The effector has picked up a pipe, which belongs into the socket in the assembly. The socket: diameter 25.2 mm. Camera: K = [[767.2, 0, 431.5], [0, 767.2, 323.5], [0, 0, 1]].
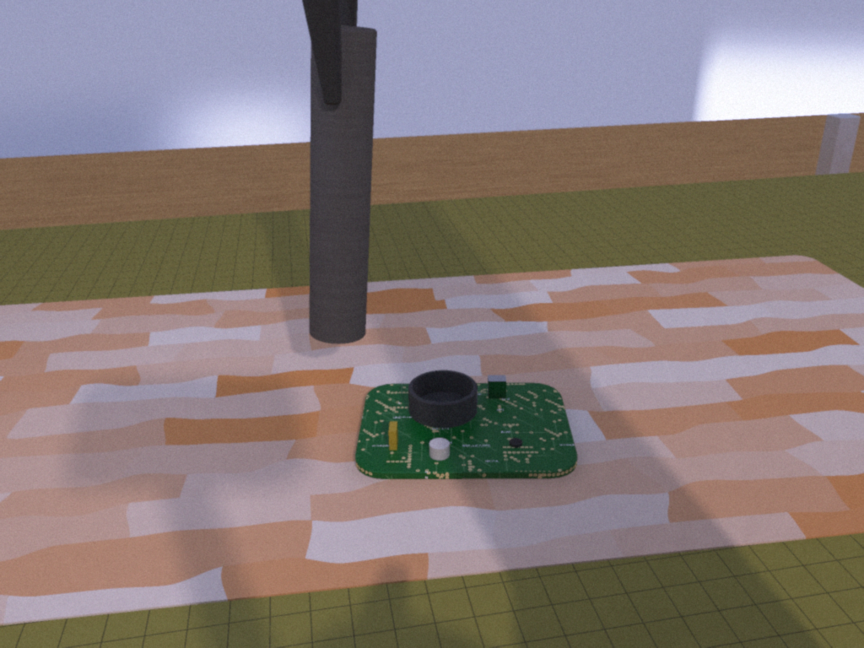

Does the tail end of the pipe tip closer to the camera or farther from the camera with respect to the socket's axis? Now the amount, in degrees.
farther, 1 degree
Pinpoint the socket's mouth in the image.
[442, 386]
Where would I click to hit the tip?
[337, 331]
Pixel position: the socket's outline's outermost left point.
[412, 387]
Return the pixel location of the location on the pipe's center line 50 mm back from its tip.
[340, 208]
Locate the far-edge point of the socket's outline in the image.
[440, 371]
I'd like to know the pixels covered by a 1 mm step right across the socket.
2.4
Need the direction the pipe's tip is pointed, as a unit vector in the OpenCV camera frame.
[-0.07, 0.91, 0.40]
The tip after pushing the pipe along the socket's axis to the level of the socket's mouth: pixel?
[341, 389]
